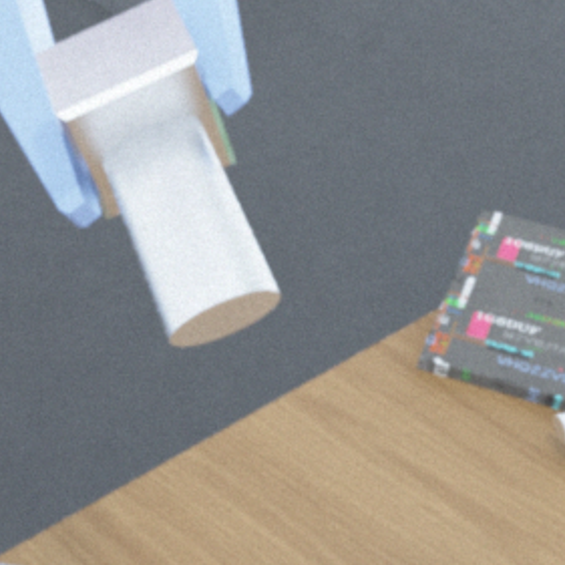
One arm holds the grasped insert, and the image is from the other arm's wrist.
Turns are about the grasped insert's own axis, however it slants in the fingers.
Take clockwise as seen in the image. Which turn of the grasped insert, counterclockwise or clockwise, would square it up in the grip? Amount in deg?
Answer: counterclockwise, 18°
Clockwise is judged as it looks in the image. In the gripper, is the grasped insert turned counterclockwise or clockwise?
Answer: clockwise
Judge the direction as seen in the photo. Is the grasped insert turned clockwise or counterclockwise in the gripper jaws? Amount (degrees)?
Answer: clockwise, 18°
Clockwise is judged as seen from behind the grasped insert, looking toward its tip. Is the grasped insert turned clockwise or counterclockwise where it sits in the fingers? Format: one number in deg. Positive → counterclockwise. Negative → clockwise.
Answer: 18
